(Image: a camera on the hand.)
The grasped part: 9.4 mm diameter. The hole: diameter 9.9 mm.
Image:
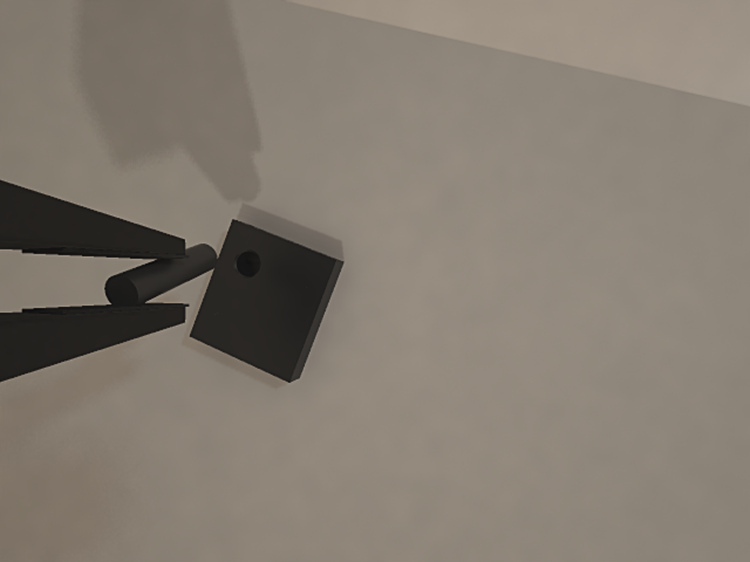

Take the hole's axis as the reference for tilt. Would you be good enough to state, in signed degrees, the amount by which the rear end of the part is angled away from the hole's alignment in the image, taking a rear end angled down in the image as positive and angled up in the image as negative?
+17°

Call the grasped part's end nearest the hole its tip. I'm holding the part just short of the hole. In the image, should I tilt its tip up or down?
Down

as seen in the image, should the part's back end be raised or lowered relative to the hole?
it should be raised.

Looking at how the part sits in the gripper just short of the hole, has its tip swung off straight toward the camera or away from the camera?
Its tip has swung 3° away from the camera.

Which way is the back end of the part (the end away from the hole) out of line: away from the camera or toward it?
Toward it
